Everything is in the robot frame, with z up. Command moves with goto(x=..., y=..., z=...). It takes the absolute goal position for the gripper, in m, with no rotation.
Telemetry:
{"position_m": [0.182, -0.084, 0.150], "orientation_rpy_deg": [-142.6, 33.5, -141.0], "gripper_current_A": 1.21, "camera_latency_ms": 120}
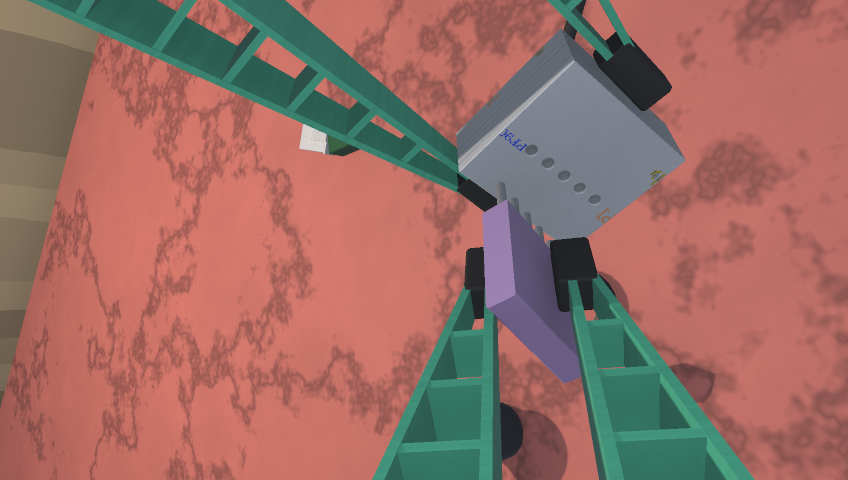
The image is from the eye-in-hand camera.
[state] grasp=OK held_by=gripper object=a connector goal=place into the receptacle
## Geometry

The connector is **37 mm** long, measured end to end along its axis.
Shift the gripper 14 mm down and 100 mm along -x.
goto(x=0.082, y=-0.084, z=0.136)

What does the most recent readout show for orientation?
[-142.6, 33.5, -141.0]
